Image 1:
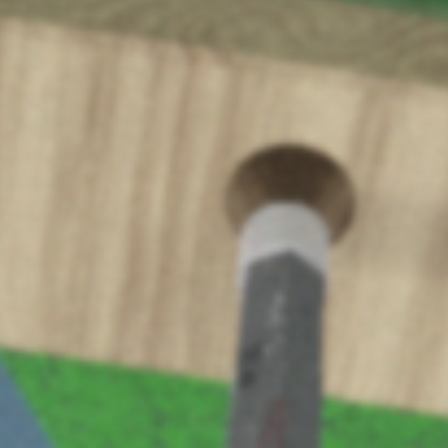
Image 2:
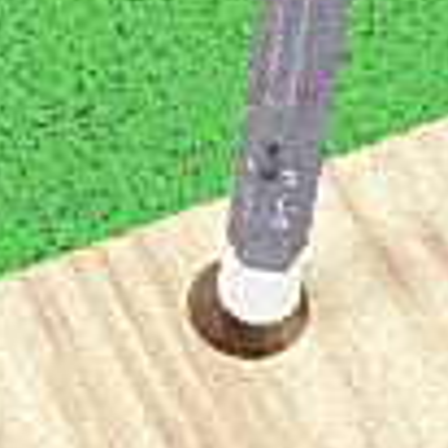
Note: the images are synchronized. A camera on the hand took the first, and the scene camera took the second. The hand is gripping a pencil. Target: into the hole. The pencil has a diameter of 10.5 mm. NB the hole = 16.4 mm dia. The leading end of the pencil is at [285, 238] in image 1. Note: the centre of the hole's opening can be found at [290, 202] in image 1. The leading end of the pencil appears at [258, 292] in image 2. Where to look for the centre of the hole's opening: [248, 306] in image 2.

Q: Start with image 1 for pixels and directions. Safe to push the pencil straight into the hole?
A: Yes. It's lined up and straight, so guide it straight in.
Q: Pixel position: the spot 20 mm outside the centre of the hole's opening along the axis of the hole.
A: [285, 283]
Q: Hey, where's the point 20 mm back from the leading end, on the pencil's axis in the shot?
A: [280, 324]
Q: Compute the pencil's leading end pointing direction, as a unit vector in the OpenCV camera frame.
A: [0.00, -0.59, 0.81]
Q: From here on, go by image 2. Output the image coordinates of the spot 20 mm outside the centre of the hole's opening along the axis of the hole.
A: [261, 220]
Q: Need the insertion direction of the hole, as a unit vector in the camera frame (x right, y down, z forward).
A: [-0.06, 0.61, 0.79]
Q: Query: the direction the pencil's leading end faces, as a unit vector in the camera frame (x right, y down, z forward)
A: [-0.06, 0.61, 0.79]
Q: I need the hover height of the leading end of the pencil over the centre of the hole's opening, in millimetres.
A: 6.0
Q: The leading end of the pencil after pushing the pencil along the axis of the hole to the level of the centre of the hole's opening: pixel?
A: [254, 317]
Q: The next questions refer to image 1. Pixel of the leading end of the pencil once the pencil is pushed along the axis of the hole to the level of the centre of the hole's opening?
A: [287, 215]
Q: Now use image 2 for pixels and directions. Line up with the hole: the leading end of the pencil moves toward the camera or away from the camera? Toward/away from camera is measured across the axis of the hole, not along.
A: away
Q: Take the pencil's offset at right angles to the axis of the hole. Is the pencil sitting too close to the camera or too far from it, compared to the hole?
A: Too close
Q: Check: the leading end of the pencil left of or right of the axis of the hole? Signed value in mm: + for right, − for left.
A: 1.0
